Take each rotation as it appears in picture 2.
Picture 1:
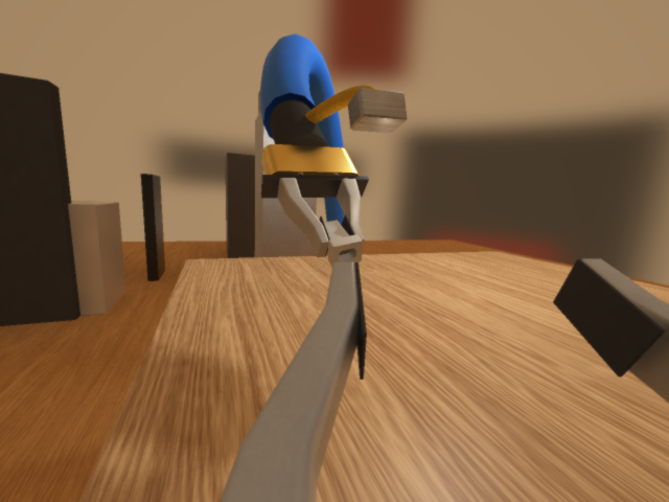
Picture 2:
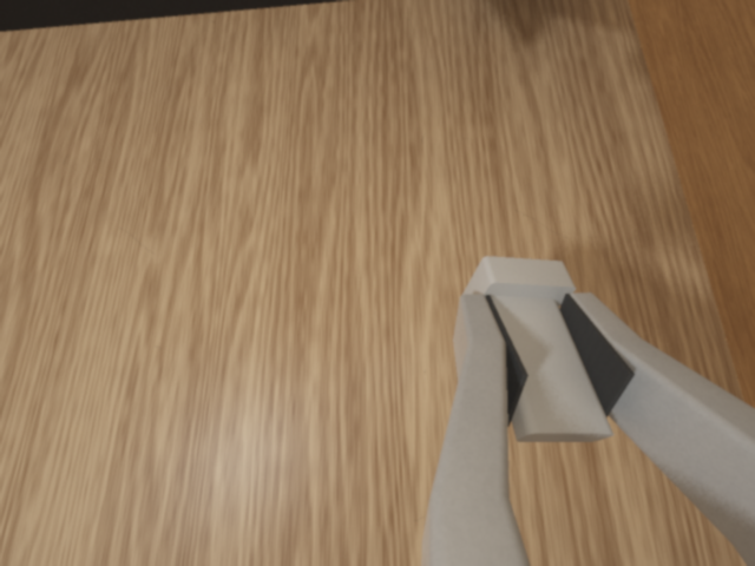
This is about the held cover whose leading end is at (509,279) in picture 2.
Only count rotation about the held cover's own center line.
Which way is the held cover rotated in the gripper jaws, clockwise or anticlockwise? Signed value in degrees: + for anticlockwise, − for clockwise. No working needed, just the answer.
-8
